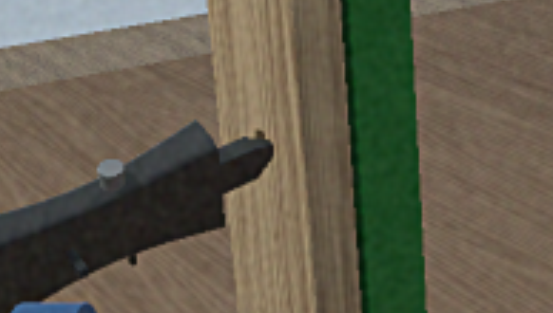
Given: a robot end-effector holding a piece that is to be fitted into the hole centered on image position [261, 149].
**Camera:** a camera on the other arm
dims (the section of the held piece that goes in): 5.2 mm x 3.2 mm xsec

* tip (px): x=270, y=147
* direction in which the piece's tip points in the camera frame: [0.83, -0.42, 0.37]

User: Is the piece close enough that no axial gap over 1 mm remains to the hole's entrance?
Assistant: no
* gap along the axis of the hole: 12.0 mm
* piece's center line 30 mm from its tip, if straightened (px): x=21, y=196
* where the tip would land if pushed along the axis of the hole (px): x=362, y=129

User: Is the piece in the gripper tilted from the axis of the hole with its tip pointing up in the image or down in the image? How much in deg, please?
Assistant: up, 12 deg

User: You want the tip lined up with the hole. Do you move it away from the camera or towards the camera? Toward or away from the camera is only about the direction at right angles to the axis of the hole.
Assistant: away

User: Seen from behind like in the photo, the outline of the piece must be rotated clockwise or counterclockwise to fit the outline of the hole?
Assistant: counterclockwise

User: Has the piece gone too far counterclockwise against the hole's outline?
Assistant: No
